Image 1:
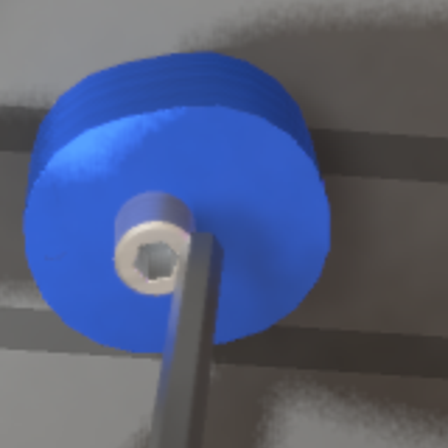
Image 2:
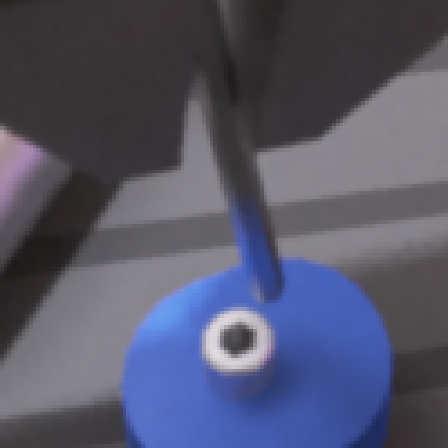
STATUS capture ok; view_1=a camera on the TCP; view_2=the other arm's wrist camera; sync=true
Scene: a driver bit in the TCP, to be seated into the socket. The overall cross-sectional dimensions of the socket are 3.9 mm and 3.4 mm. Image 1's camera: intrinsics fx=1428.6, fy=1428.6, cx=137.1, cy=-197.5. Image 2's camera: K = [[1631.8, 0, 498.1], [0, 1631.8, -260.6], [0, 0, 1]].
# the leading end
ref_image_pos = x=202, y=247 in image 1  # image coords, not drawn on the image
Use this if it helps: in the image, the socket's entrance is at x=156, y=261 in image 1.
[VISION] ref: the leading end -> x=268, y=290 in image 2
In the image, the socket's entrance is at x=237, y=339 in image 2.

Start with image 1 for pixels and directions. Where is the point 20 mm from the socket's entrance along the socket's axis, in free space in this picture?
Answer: x=163, y=422

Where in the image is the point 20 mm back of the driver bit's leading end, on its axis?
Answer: x=179, y=414

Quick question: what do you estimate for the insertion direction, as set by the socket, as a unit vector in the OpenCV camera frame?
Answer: [-0.01, -0.25, 0.97]

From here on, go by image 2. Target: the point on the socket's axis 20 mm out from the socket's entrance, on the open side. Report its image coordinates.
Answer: x=235, y=218

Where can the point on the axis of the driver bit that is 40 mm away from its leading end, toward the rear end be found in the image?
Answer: x=206, y=43

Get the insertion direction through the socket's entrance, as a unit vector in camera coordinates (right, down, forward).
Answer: [-0.09, 0.78, 0.62]

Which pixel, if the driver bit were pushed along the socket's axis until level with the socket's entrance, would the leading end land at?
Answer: x=268, y=304

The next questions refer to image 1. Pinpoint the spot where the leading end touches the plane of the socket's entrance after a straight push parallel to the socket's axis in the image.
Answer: x=200, y=230

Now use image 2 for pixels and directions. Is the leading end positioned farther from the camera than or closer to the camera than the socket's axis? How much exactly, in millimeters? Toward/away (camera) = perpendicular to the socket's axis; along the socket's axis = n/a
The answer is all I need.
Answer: Farther, 4 mm

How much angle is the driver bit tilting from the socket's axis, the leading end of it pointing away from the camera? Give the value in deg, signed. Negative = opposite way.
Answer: 3

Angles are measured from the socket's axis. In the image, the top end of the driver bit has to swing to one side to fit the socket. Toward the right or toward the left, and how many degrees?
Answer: Toward the right, 7°

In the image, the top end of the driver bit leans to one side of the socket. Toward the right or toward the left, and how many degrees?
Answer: Toward the left, 7°

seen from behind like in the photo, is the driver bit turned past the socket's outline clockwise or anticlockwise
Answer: clockwise
